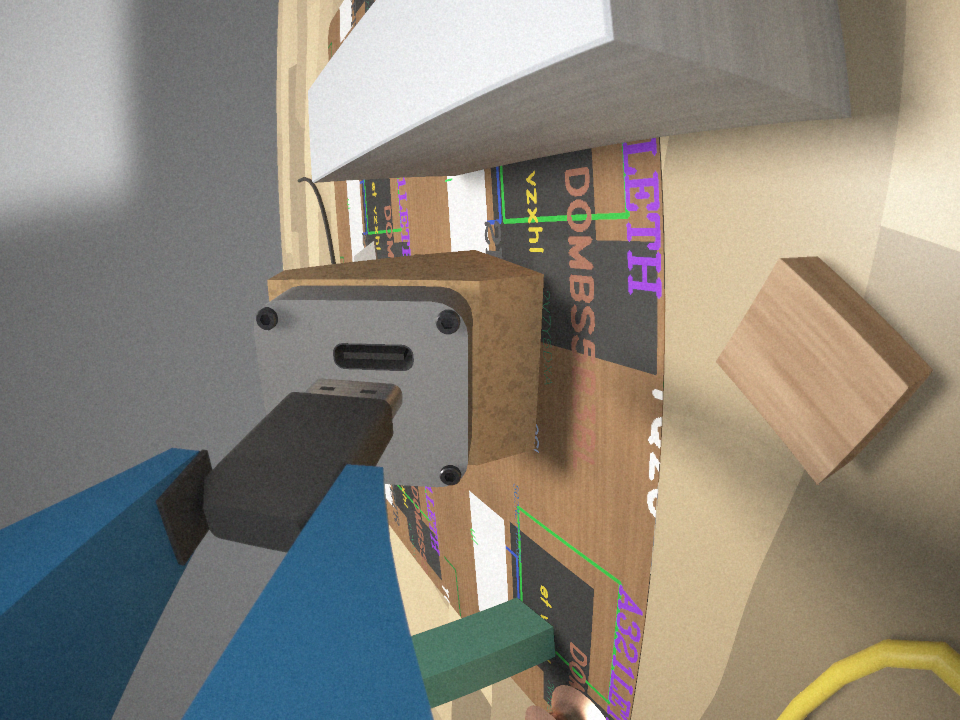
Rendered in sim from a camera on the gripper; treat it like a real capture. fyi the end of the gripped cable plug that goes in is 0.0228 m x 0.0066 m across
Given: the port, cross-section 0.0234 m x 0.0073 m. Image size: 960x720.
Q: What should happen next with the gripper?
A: Tilt the gripped cable plug's back end 4° to the right, pivoting on its leading end. Shift the gripped cable plug 4.0 mm to the left and 2.9 mm toward the bottom of the picture. Then push it straight in.
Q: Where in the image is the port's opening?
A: x=372, y=357
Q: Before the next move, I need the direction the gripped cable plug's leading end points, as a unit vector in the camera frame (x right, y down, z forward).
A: [0.13, -0.37, 0.92]
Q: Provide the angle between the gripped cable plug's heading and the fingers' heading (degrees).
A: 4°
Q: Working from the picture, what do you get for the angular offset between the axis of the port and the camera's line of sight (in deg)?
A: 26°
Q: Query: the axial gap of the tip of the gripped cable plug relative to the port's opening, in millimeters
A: 30.8 mm
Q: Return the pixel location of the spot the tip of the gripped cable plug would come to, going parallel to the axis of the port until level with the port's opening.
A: x=385, y=347
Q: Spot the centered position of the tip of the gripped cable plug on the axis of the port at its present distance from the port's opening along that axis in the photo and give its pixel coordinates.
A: x=342, y=403
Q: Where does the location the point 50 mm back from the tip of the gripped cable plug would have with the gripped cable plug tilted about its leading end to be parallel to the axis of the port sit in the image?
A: x=278, y=524
